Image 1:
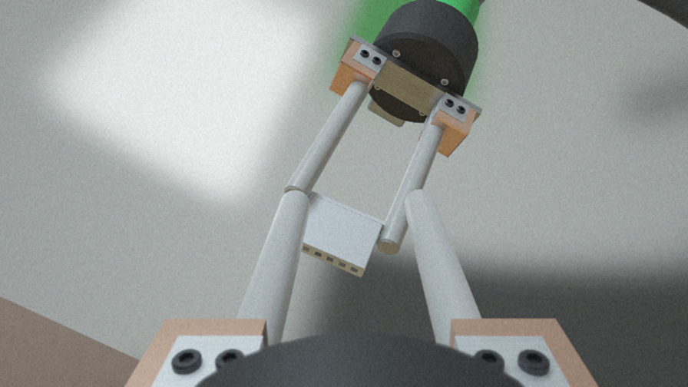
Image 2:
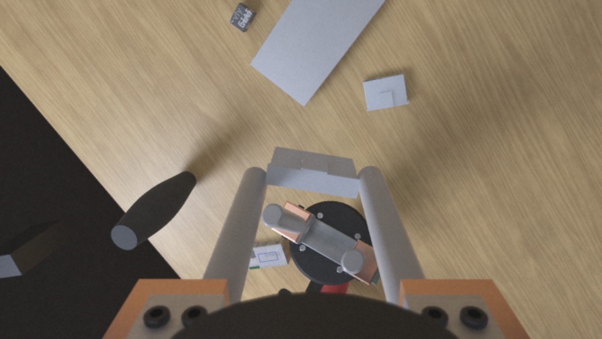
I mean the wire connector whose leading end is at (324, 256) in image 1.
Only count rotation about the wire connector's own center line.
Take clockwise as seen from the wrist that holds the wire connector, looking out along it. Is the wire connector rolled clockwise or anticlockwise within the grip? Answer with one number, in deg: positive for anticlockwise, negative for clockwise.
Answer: -10.0

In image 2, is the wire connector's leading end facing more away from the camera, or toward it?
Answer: away

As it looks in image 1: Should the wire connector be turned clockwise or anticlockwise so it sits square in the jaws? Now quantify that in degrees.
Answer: 10.0 deg clockwise

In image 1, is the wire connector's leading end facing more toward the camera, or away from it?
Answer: toward

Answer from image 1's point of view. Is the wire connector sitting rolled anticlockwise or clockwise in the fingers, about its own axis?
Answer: anticlockwise
